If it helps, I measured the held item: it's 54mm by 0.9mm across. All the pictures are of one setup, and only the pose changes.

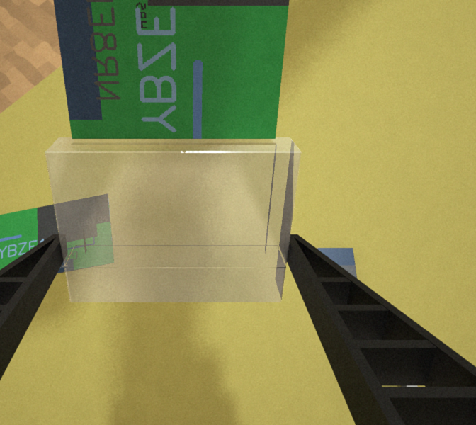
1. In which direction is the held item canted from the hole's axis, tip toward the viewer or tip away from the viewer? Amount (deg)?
0°
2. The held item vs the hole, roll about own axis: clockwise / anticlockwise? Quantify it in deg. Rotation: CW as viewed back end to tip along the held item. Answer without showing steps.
0°
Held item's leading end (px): (173, 138)
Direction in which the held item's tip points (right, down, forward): [0.00, 0.89, 0.45]
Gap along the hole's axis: 1 mm

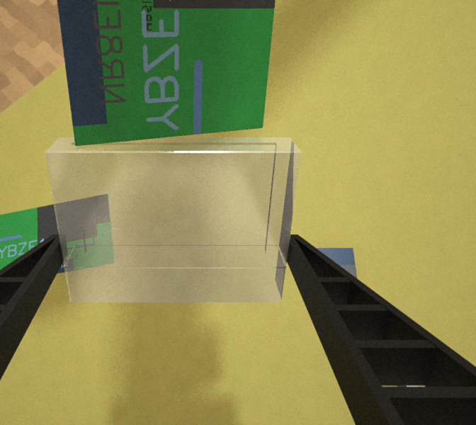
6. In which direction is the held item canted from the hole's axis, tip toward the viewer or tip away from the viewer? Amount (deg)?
Away, 1°
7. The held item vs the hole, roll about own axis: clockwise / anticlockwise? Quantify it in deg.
Anticlockwise, 20°
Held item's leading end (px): (175, 136)
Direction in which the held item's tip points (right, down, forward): [-0.01, 0.88, 0.47]
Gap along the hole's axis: 1 mm

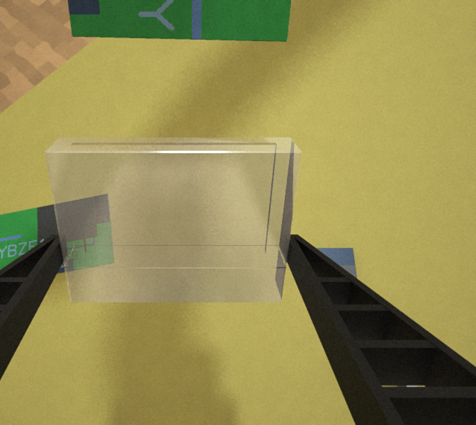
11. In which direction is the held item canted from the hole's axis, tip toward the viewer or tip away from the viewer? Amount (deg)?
0°
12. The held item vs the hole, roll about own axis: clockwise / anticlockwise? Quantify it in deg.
Clockwise, 17°
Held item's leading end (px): (172, 38)
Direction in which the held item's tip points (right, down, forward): [0.00, 0.89, 0.45]
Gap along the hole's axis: 26 mm

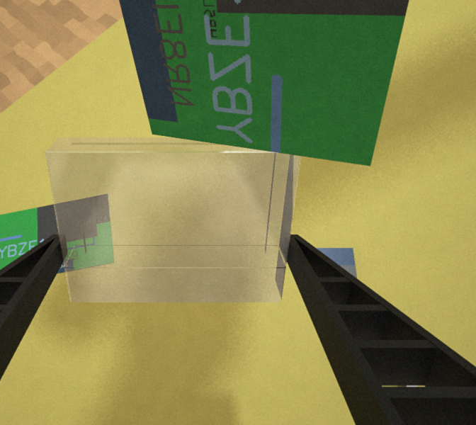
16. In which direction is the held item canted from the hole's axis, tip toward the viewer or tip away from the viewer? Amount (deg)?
Away, 19°
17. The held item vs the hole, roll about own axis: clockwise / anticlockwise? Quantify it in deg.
Clockwise, 25°
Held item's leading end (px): (250, 148)
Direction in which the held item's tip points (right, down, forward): [0.14, 0.69, 0.71]
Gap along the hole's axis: 2 mm
